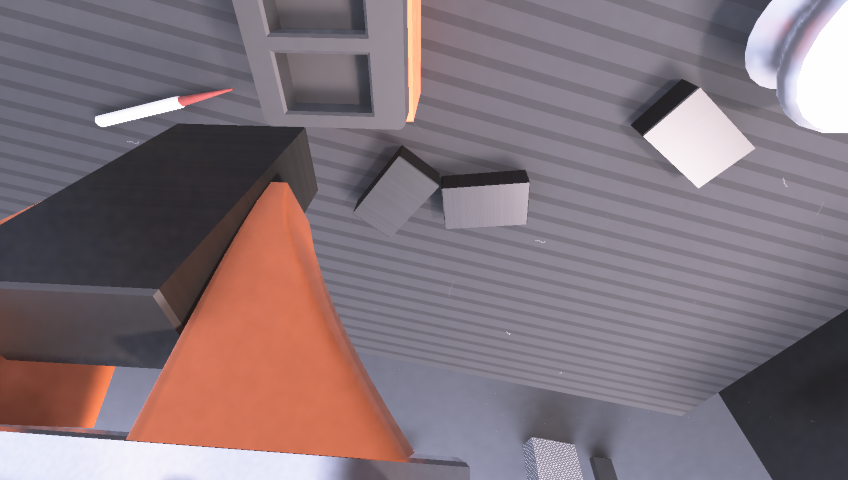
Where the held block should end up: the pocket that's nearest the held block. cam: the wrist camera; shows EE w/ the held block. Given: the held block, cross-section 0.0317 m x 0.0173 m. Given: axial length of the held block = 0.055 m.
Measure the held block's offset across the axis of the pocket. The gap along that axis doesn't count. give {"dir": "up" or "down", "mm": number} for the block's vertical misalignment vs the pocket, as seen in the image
{"dir": "down", "mm": 1}
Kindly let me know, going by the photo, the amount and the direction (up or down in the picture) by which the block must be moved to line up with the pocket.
Up, 1 mm
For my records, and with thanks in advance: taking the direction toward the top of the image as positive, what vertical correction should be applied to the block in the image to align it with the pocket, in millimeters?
+1 mm
